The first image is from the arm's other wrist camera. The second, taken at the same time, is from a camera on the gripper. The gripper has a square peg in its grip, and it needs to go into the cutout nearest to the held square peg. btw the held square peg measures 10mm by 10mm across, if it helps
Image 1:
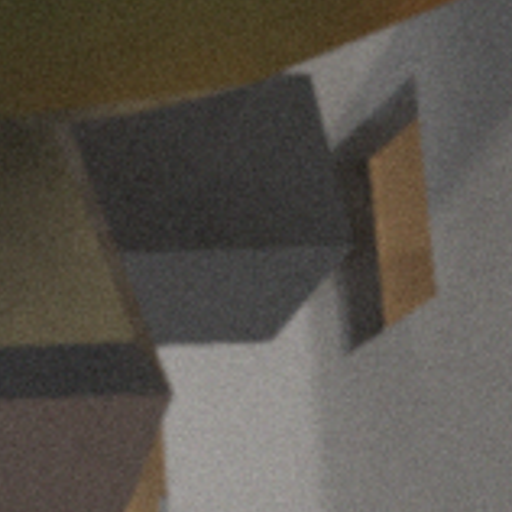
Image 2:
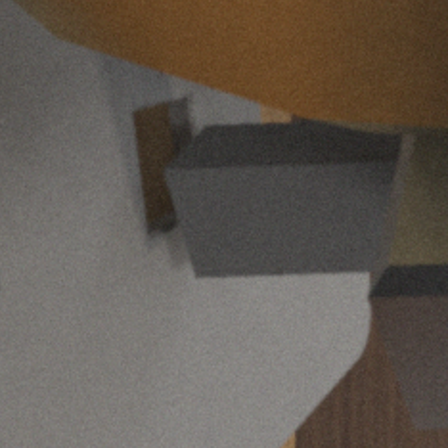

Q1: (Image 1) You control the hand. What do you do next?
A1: Tilt the square peg's tail end 5 degrees away from the viewer, pivoting on its tip. Turn it 12 degrees clockwise, as seen from its tail end. Move the square peg 0.7 mm toward the bottom of the picture and 3.1 mm toward the viewer. Then guide it straight in.

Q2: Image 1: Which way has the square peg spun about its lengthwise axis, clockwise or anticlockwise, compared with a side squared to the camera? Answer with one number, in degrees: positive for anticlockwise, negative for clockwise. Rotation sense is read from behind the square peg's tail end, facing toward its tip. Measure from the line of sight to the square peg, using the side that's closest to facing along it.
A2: 31
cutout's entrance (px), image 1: (376, 223)
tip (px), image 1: (290, 211)
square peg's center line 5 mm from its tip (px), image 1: (193, 214)
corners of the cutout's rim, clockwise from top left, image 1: (327, 161), (412, 83), (433, 293), (344, 351)
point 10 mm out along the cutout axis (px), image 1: (171, 229)
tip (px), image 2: (201, 200)
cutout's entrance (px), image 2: (171, 164)
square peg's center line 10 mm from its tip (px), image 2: (315, 196)
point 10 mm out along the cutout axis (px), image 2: (284, 169)
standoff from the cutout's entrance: 3.1 mm
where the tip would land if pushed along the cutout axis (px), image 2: (165, 198)
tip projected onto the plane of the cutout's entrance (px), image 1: (352, 209)
